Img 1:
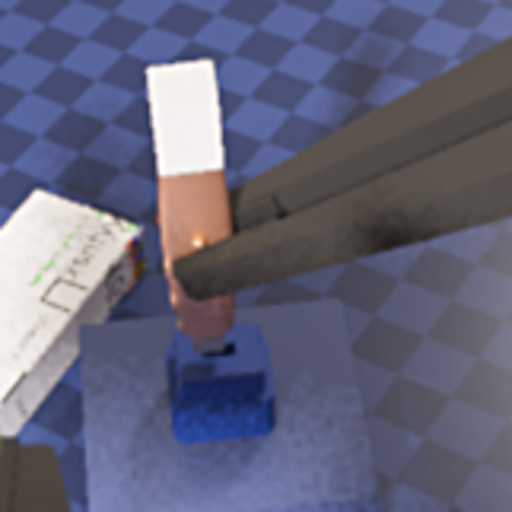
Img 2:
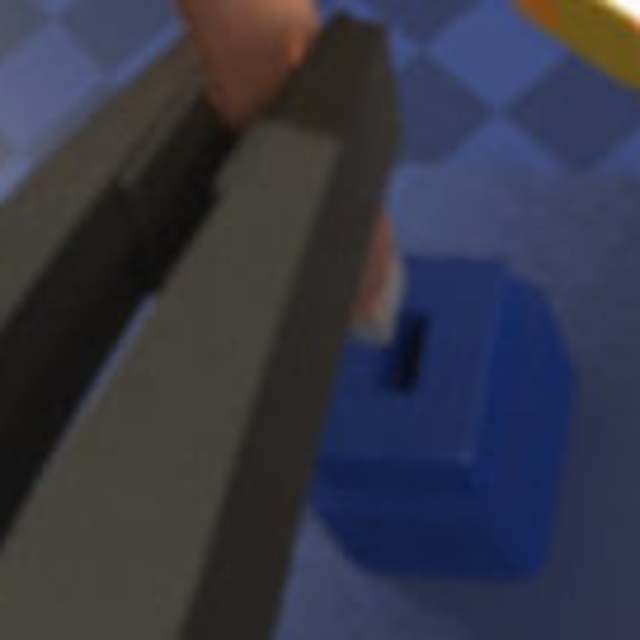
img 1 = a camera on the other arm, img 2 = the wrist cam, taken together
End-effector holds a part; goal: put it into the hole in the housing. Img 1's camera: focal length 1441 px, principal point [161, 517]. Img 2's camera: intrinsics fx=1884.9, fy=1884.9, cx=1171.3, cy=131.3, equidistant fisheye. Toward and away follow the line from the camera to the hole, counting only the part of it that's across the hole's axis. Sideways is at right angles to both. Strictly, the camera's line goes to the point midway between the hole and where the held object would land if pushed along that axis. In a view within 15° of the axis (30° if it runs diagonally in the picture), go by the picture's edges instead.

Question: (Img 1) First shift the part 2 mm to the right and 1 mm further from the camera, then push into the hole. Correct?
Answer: Yes. It's already straight, so go ahead.
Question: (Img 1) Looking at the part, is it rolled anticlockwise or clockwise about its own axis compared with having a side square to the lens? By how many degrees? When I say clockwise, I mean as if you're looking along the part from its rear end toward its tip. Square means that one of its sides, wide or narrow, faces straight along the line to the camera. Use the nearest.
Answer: Unclear from this view: probably between 8° clockwise and 25° anticlockwise. I'd look again from closer, or from another side.
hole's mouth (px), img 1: [218, 350]
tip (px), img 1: [208, 347]
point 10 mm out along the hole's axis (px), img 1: [216, 315]
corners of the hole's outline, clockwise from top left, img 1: [200, 345], [234, 342], [236, 354], [202, 358]
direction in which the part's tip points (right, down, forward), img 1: [0.10, 0.58, 0.81]
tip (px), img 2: [381, 309]
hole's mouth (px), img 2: [402, 351]
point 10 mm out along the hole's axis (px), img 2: [365, 279]
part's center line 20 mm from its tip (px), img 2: [305, 143]
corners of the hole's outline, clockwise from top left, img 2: [390, 310], [431, 312], [414, 392], [372, 390]
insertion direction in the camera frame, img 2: [-0.07, 0.59, 0.80]
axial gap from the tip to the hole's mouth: 3 mm
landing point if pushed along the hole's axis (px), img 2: [390, 327]
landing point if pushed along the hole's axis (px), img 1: [209, 356]
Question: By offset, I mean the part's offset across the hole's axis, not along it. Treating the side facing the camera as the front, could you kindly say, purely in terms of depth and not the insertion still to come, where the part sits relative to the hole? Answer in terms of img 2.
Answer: Behind it
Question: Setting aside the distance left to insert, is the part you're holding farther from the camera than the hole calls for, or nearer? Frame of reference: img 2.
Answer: Farther
